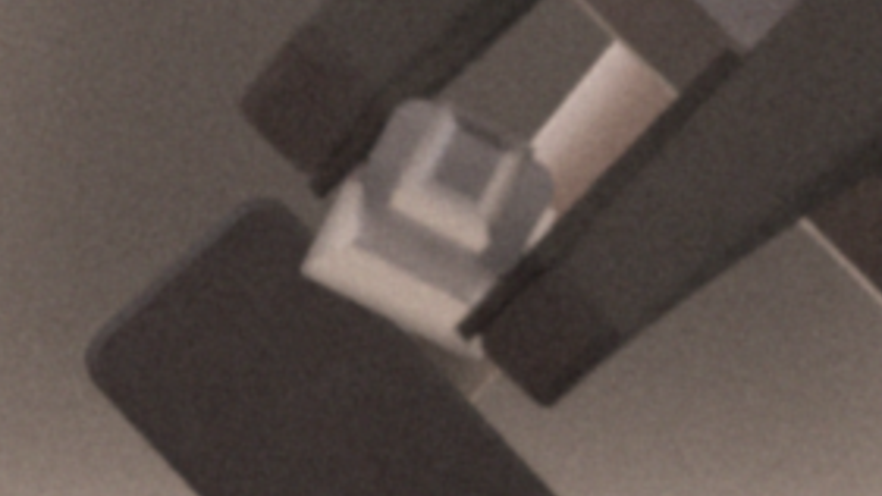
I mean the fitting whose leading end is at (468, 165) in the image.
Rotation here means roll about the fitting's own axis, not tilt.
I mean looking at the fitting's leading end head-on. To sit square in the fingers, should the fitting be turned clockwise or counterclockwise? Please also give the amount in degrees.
clockwise, 17 degrees
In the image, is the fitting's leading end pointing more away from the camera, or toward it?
toward
